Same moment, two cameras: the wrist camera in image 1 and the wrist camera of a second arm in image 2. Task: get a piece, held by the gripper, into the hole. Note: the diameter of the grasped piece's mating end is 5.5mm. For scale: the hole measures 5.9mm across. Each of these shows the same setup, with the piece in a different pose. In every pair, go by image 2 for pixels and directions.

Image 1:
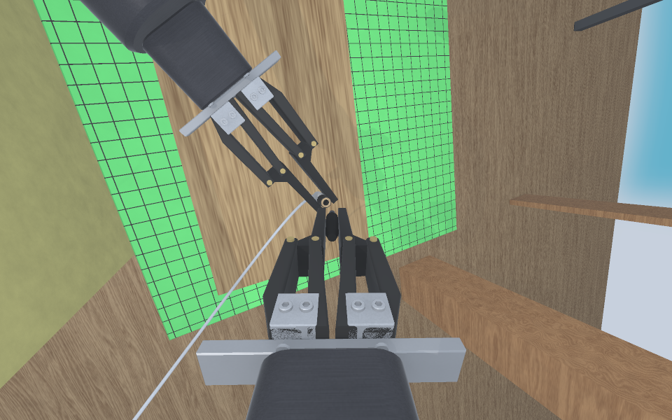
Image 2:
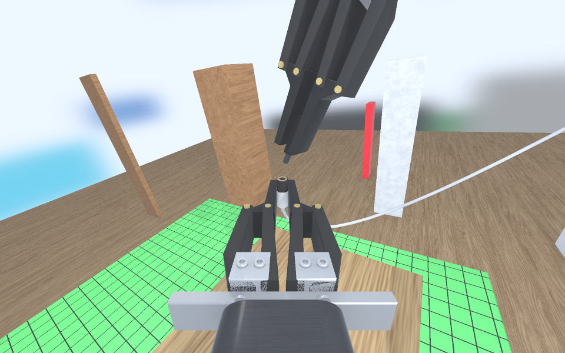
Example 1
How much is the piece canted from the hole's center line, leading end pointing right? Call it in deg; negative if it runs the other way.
-19
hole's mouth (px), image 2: (282,178)
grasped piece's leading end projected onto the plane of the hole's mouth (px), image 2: (285,176)
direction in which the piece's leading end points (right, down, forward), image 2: [-0.31, 0.81, 0.50]

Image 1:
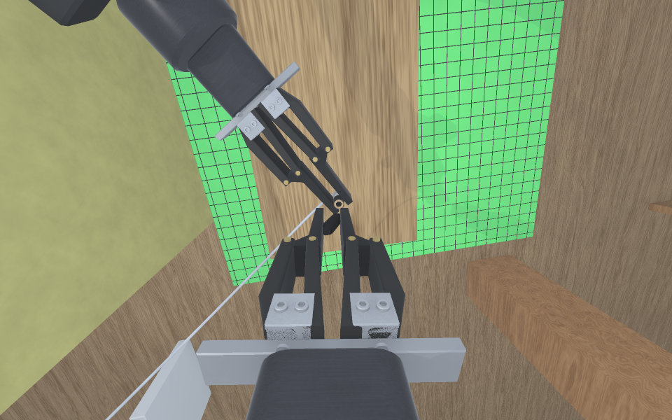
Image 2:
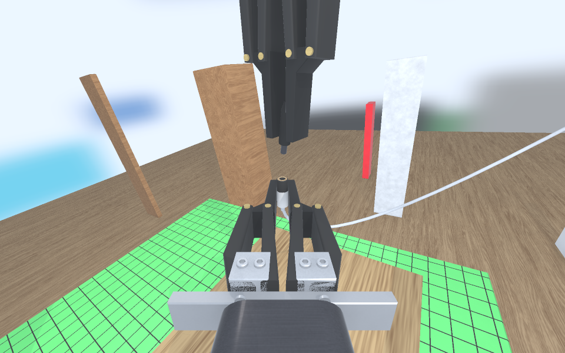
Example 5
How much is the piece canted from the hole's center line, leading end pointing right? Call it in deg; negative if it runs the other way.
-5
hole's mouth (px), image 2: (282,178)
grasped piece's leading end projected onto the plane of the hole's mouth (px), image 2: (283,177)
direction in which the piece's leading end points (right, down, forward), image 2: [-0.08, 0.75, 0.66]

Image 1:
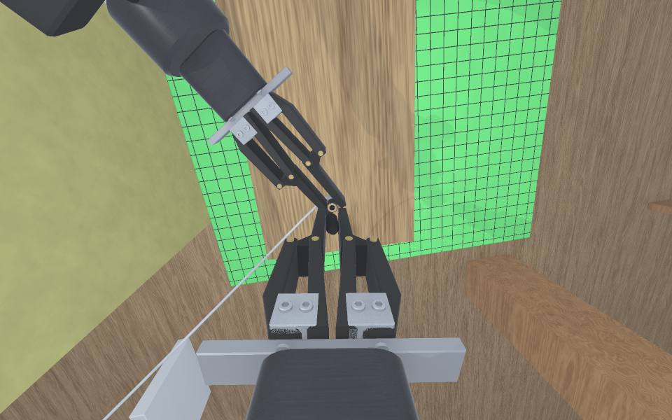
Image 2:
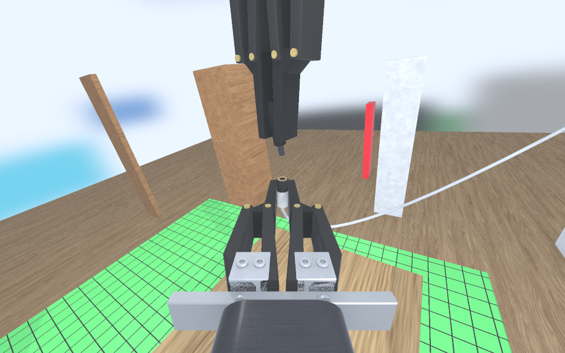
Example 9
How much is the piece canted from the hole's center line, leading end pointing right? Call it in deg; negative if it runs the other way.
8
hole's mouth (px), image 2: (282,178)
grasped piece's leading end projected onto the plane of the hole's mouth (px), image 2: (282,179)
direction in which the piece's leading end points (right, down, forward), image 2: [0.16, 0.83, 0.54]

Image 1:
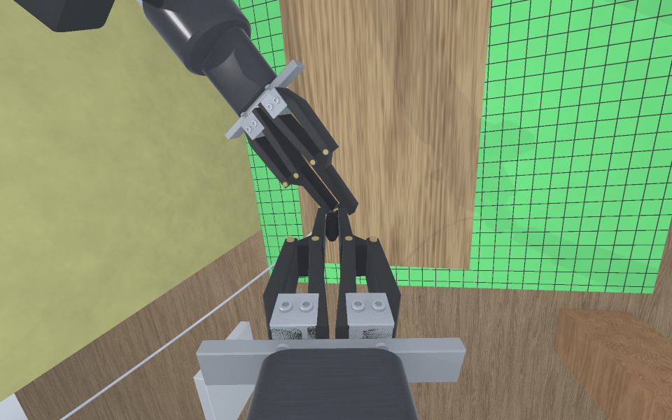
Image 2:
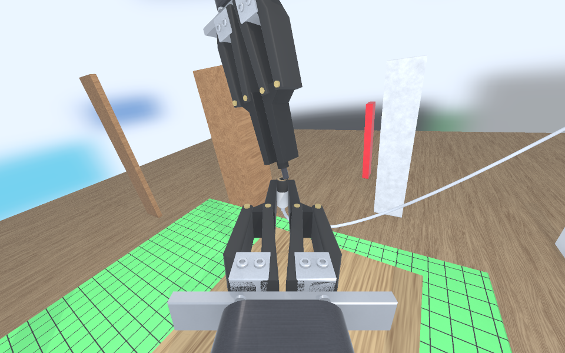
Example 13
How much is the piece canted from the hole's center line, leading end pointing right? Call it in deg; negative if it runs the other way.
13
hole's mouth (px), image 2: (282,178)
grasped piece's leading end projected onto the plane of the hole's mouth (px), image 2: (286,180)
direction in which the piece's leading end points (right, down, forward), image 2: [0.23, 0.95, 0.21]

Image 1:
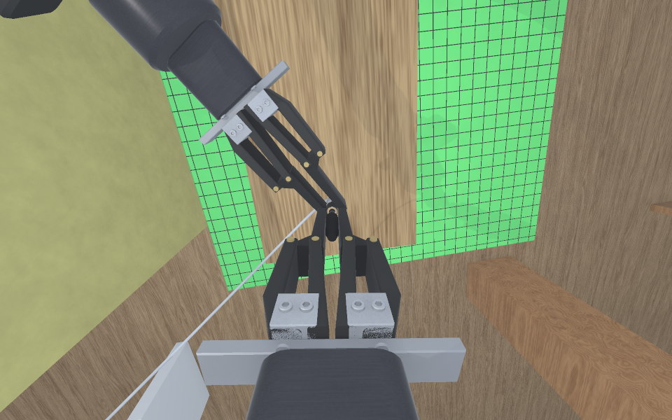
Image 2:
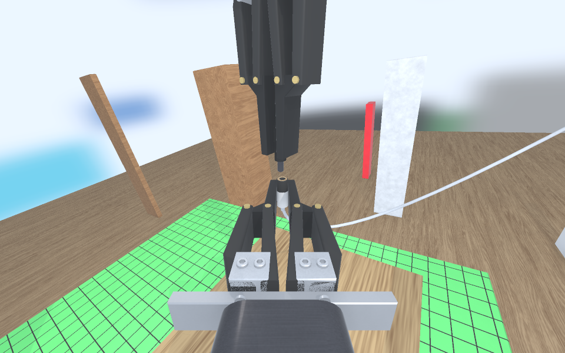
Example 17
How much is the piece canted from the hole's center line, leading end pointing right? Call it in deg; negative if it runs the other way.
0
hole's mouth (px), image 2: (282,178)
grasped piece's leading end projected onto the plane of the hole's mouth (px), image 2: (280,179)
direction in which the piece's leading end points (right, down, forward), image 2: [0.01, 0.90, 0.43]

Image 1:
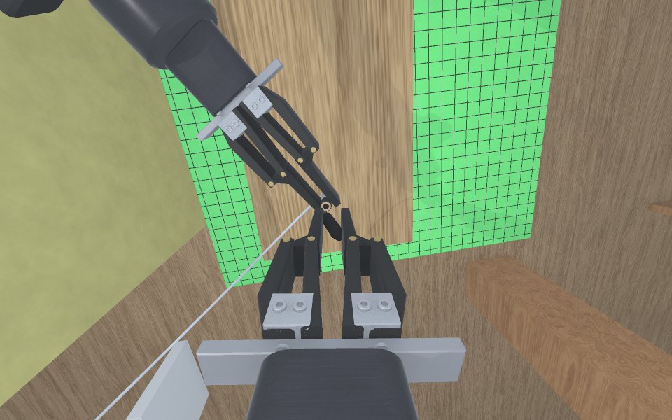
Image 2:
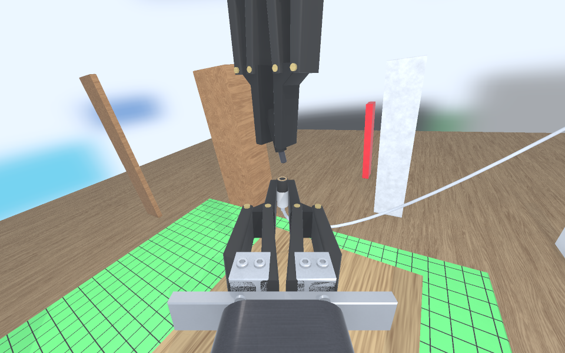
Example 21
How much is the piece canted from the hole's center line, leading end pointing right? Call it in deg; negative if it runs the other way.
13
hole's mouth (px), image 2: (282,178)
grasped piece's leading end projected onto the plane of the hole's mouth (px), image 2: (284,179)
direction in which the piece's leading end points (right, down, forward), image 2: [0.24, 0.94, 0.24]
